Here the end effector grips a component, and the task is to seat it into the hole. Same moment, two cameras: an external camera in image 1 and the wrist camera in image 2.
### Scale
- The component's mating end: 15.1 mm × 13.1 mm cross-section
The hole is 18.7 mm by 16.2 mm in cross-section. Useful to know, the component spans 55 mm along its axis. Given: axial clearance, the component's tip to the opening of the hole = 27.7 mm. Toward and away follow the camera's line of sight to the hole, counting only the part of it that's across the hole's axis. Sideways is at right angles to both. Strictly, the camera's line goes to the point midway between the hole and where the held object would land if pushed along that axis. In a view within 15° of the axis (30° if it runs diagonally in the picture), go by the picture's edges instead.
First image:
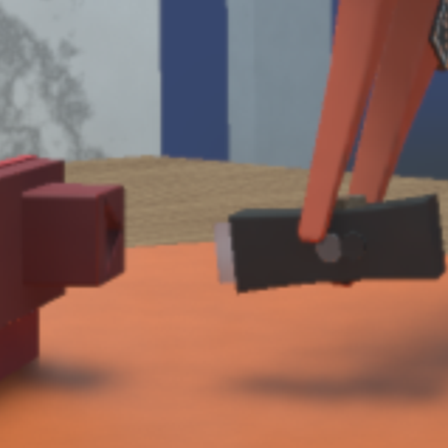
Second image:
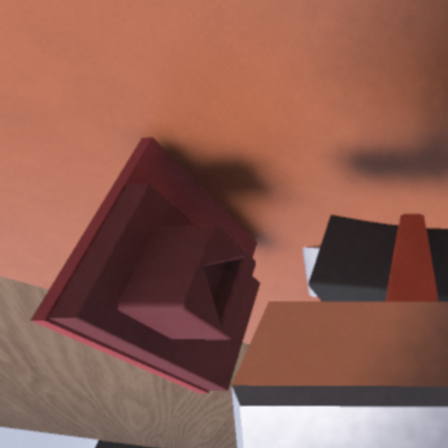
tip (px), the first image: (220, 251)
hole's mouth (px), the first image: (111, 234)
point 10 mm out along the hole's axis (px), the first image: (149, 235)
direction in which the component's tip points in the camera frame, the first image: [-0.95, 0.12, 0.29]
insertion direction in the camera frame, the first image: [-0.97, 0.02, 0.26]
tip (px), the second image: (312, 261)
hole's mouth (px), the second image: (224, 282)
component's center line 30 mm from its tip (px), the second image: (417, 272)
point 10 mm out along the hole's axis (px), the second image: (255, 281)
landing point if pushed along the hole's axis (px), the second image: (224, 263)
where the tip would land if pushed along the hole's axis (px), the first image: (115, 248)
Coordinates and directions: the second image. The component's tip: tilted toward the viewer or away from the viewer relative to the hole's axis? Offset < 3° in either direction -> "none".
none
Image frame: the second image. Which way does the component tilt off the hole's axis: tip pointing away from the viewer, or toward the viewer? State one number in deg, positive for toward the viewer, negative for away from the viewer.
0
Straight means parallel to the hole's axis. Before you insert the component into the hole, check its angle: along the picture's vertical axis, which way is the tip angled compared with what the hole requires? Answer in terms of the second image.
Up
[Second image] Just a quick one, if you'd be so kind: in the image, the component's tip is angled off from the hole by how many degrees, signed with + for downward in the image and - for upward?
-6°
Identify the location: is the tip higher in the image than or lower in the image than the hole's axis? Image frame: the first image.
lower
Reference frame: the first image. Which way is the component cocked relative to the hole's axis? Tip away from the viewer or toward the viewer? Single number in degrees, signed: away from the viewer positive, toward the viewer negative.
3
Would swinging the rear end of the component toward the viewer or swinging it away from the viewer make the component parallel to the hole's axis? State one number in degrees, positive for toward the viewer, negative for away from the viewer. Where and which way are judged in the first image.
-3
